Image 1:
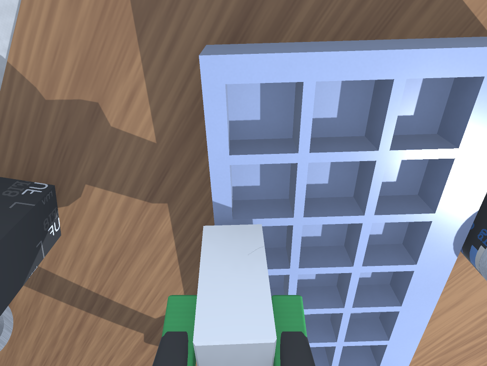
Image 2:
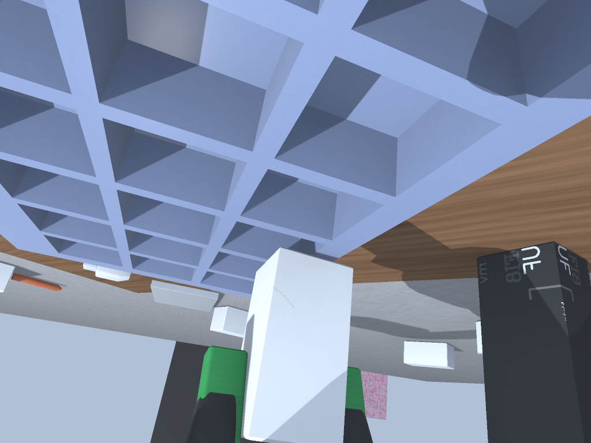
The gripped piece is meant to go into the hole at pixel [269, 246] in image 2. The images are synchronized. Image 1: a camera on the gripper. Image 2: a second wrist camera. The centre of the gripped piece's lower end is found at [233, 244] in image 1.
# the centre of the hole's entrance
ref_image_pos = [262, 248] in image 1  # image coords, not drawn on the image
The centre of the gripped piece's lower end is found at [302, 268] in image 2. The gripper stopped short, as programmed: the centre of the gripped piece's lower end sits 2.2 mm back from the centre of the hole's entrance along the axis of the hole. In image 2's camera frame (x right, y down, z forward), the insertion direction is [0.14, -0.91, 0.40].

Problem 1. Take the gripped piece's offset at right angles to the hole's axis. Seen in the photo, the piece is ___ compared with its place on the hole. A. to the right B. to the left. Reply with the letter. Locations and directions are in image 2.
A
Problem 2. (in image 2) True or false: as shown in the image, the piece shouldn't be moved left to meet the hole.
False
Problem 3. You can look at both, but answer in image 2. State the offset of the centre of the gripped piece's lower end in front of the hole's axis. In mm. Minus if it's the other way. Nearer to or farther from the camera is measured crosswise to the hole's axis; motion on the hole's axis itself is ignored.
-8.0
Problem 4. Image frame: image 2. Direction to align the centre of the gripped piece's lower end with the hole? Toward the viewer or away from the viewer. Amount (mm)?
8.0 mm toward
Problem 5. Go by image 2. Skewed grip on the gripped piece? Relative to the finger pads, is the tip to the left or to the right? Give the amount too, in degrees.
2 degrees right
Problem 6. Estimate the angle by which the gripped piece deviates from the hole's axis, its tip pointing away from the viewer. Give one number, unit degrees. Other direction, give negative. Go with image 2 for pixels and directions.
5
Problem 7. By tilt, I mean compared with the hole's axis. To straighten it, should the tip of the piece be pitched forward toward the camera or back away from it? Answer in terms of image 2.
The tip should be pitched forward toward the camera.
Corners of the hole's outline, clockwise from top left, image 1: [233, 227], [293, 225], [290, 268], [235, 270]
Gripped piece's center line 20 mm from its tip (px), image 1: [234, 289]
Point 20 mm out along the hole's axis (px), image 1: [267, 289]
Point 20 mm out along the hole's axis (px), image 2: [256, 322]
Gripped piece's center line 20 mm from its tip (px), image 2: [292, 340]
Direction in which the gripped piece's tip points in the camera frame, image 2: [0.13, -0.87, 0.48]
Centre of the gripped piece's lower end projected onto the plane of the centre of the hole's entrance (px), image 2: [303, 261]
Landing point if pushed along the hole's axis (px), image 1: [233, 240]
